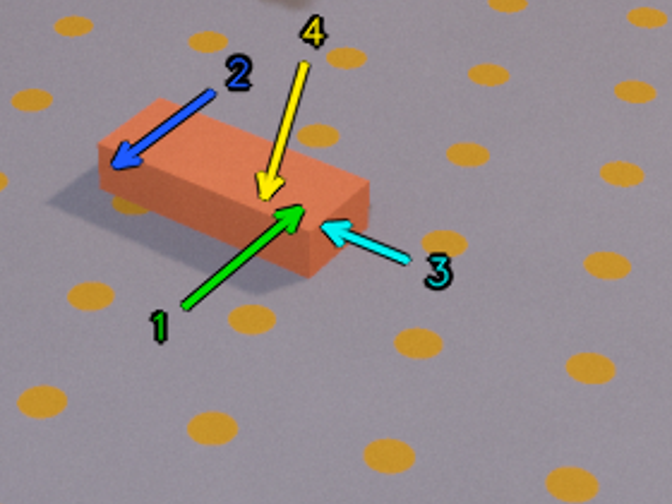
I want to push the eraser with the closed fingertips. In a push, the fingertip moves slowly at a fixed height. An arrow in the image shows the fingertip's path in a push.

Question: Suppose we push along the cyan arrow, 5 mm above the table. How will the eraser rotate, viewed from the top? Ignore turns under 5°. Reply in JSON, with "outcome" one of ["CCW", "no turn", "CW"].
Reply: {"outcome": "no turn"}
